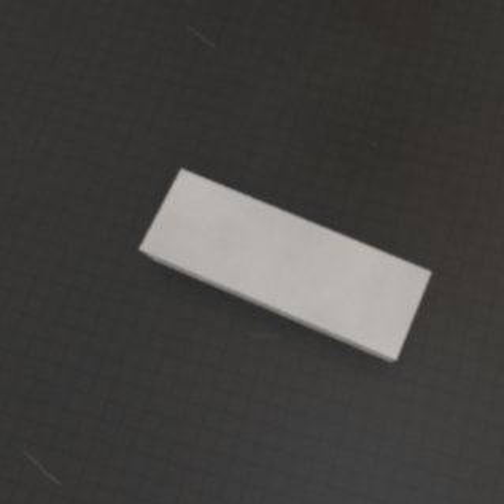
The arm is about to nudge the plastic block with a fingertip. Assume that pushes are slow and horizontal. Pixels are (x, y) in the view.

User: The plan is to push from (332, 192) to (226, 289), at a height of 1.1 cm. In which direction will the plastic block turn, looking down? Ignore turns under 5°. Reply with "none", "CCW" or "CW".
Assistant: CCW
